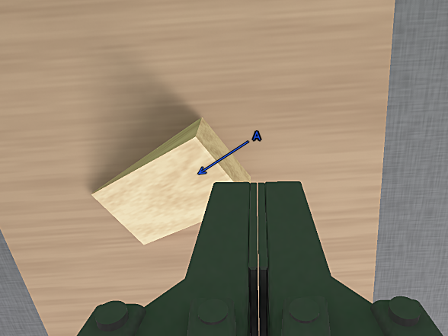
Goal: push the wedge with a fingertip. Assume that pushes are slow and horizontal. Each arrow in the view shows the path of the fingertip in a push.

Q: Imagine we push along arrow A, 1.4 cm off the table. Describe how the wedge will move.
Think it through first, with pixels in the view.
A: The push goes from (247, 141) to (198, 173).
In the view, it goes mostly left.
The center of mass is at (183, 182).
The push's line passes through the center of mass.
Pushing left, through the center of mass, slides it with almost no turn.
Answer: It slides along with almost no turn.
